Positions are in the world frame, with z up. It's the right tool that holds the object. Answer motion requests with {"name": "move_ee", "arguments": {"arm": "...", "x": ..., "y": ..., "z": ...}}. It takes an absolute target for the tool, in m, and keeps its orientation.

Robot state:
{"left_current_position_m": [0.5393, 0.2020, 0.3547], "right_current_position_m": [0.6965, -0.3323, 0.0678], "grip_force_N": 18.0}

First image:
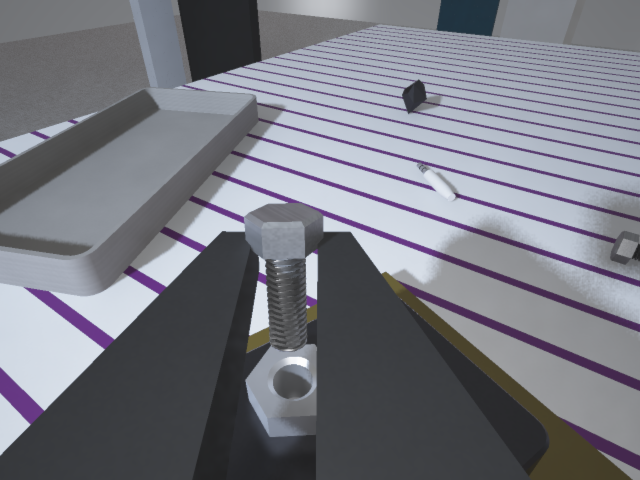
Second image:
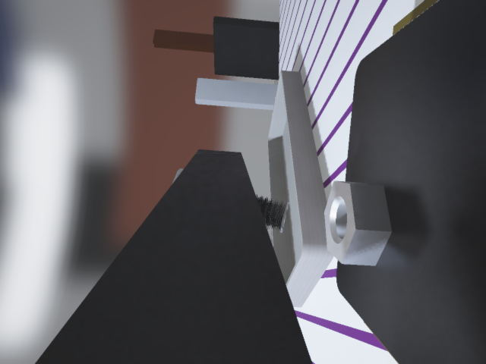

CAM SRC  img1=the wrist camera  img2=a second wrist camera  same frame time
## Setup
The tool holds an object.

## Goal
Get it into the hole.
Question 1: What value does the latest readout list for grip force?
18.0 N

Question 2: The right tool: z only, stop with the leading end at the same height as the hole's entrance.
{"name": "move_ee", "arguments": {"arm": "right", "x": 0.6965, "y": -0.3323, "z": 0.0551}}
